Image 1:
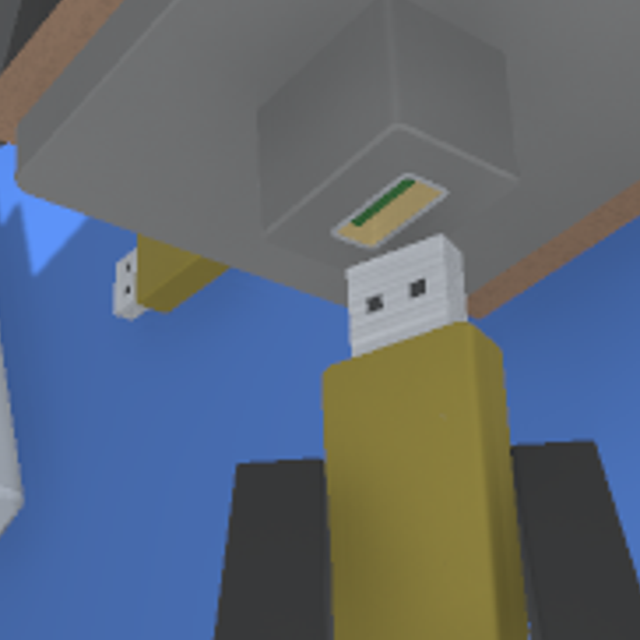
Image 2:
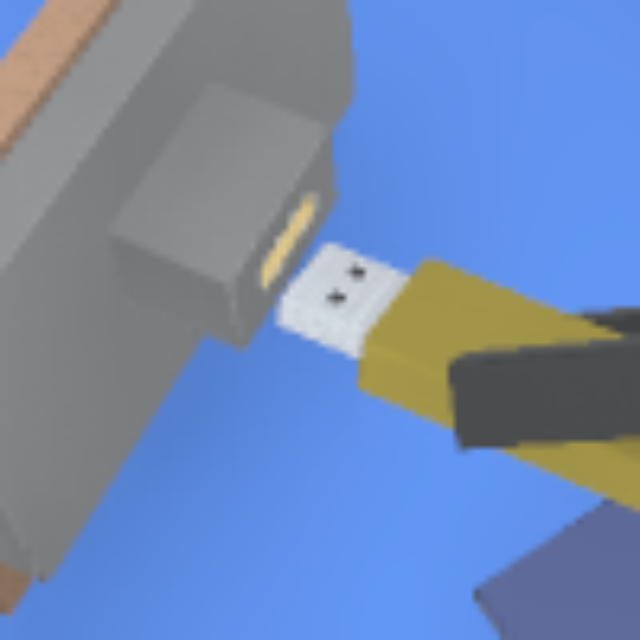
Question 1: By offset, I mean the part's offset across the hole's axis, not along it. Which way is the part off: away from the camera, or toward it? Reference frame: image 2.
away

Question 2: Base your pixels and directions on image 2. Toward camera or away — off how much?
2.3 mm away from the camera.

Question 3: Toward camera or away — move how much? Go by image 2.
2.3 mm toward the camera.

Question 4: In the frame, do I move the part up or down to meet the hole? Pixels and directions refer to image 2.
up
